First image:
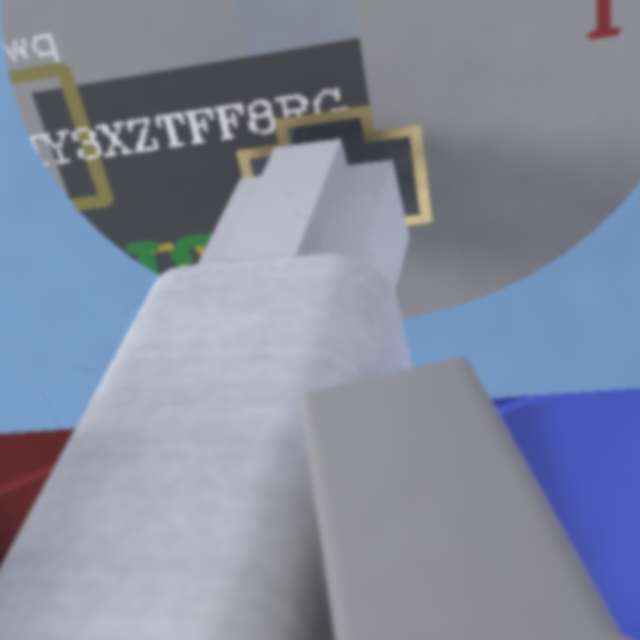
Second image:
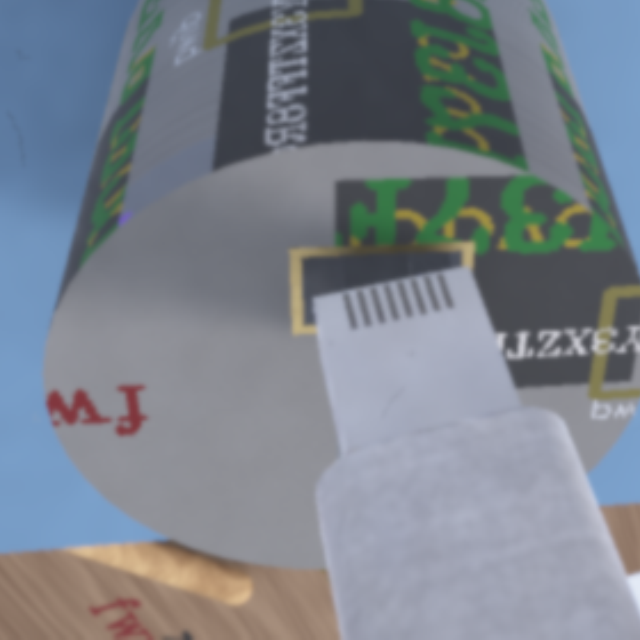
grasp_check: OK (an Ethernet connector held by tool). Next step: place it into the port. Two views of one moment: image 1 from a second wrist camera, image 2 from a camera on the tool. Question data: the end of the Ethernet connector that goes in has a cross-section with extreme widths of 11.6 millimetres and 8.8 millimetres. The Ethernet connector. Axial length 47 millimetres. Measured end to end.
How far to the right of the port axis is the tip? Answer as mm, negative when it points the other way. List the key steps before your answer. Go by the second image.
Tip at [393, 309], port at [382, 288]
Gap along the axis ≈ 2.4 mm
Pushed straight in, it lands at [391, 287]
Its miss has a component of 9.4 px to the right
Scale that way ≈ 13.15 px/mm
Offset = 9.4 / 13.15 = 0.7 mm
Answer: 0.7

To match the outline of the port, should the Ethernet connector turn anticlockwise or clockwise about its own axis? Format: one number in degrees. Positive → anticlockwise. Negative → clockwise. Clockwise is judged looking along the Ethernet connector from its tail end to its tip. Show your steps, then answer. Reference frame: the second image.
Across its tip, its midline runs from [316, 326] to [468, 293]
Matched to the port, that would run from [316, 322] to [468, 297]
So it's rolled about 4° anticlockwise
Answer: -4

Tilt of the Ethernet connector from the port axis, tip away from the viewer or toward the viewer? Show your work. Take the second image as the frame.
If it were straight, the Ethernet connector would be seen about 44° from end-on
It's seen about 48° from end-on
Its tail end leans 48 - 44 = 4° away from the viewer, so its tip points toward the viewer
Answer: Toward

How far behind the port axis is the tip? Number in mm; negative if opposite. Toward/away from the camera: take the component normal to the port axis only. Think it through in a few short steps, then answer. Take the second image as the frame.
The second image: tip at [393, 309], port at [382, 288]
The first image: tip at [324, 205], port at [335, 186]
Let g be the gap along the axis, d the offset away from the second image's camera, and s the offset to the right in the second image
s ≈ 0.7 mm
In the second image it looks 1.7 mm out along the axis: 0.68 g + 0.73 d = 1.7
In the first image it looks 1.5 mm out along the axis: 0.55 g - 0.81 d + 0.22 s = 1.5
Solving: g = 2.5 mm, d = 0.0 mm
Answer: 0.0

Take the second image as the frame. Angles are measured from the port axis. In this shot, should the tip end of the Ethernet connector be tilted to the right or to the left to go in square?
It should be tilted to the right.

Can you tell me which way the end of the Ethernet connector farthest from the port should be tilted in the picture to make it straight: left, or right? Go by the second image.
Left
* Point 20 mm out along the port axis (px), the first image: [326, 360]
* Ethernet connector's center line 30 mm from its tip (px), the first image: [216, 492]
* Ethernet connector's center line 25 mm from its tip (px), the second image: [484, 616]
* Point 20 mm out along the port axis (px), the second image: [398, 507]
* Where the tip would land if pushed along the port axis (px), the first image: [325, 188]

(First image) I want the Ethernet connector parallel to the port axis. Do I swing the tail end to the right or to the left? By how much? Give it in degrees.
Right, 10°
